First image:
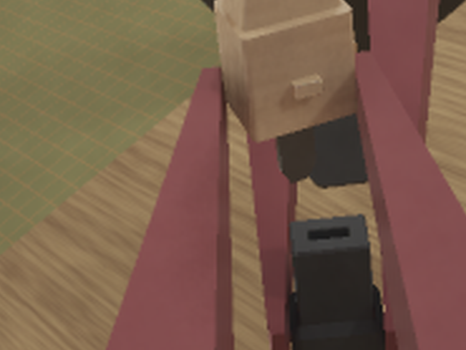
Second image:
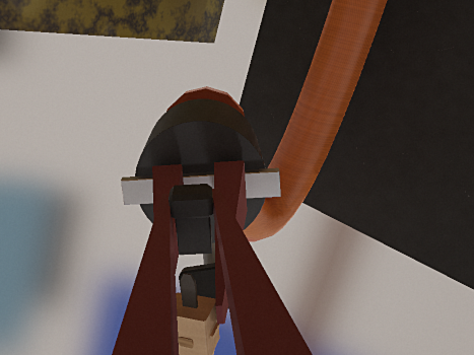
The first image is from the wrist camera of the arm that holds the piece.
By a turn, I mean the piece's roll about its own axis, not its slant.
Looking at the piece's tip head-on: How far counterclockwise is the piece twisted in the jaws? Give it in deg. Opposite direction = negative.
-19
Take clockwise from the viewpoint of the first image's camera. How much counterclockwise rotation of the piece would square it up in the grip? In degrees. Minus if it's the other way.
-19
